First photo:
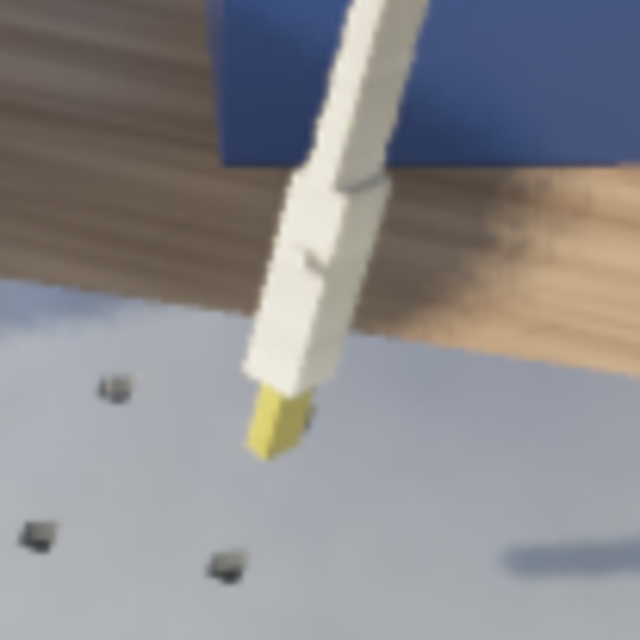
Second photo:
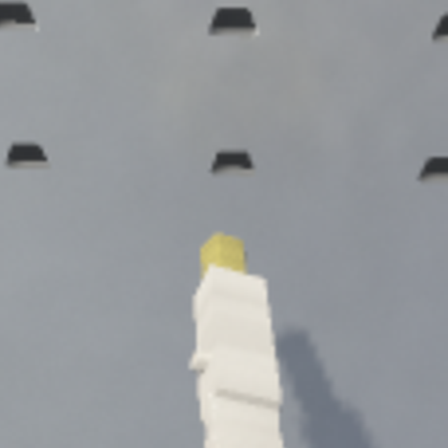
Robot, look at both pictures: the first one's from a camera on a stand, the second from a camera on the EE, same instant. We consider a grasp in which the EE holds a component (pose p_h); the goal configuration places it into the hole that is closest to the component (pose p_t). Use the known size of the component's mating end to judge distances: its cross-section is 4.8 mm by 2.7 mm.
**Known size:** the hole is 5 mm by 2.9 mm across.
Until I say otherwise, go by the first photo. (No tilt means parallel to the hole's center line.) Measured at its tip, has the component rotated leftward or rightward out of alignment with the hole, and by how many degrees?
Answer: Leftward, 12°
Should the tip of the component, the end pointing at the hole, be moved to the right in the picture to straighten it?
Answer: Yes
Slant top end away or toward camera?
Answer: toward
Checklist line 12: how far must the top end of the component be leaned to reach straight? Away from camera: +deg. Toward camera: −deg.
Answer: -5°
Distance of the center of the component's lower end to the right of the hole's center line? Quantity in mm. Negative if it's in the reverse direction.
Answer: 3
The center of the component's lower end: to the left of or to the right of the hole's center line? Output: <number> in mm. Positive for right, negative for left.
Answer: 3
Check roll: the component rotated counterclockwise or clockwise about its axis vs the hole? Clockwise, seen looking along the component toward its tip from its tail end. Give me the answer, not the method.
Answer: clockwise
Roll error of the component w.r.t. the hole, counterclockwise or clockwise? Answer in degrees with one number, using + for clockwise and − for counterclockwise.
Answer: 22
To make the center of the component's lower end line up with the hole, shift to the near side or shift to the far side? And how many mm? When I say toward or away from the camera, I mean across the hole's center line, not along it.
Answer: 1 mm to the far side
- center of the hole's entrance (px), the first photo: x=226, y=565
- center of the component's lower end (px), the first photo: x=269, y=446
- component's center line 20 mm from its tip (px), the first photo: x=331, y=220
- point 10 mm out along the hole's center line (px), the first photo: x=229, y=461
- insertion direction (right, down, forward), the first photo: [-0.04, 0.82, 0.57]
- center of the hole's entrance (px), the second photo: x=233, y=163
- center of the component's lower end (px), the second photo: x=225, y=245
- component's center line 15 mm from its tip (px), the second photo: x=234, y=346
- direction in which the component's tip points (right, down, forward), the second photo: [-0.06, -0.81, 0.59]
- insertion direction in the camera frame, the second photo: [0.07, -0.68, 0.73]
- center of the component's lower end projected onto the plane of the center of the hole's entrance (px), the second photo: x=233, y=190
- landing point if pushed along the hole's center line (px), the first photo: x=266, y=571
